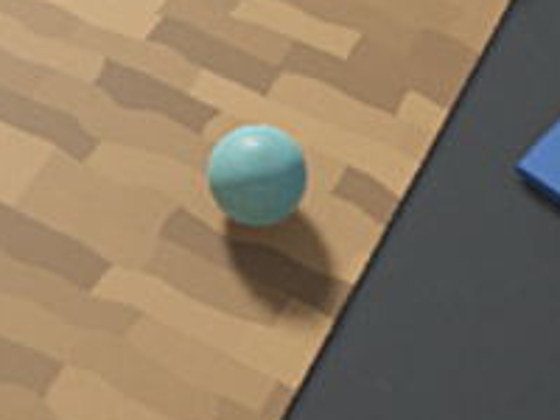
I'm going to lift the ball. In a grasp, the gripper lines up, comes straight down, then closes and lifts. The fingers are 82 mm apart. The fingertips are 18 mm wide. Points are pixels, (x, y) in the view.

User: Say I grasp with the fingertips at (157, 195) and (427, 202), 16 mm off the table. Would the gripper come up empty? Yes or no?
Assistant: No
